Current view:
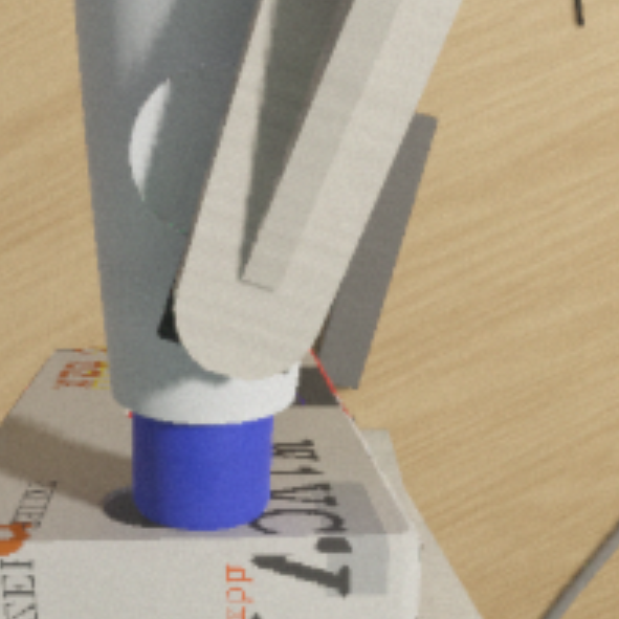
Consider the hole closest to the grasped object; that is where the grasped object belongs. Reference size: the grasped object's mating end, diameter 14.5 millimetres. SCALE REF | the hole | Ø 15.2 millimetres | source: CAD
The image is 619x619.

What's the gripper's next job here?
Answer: Swing the grasped object's rear end 7° away from the camera, pivoting on its tip. Shift the grasped object 3.1 mm left and 2.7 mm away from the camera. Then slide it straight in.

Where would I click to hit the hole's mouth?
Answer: (172, 502)

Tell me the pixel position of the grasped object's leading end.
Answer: (201, 501)

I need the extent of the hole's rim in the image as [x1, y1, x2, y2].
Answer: [103, 481, 241, 526]

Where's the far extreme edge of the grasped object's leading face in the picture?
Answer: (199, 474)

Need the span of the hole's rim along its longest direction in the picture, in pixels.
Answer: 138 px

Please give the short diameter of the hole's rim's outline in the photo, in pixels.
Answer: 45 px

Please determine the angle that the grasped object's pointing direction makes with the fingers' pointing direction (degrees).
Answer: 17°

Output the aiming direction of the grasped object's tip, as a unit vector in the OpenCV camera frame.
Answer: [-0.04, 0.92, 0.39]

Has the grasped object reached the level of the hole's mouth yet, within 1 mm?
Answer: yes

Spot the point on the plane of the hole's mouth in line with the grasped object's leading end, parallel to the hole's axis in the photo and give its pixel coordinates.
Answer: (201, 510)
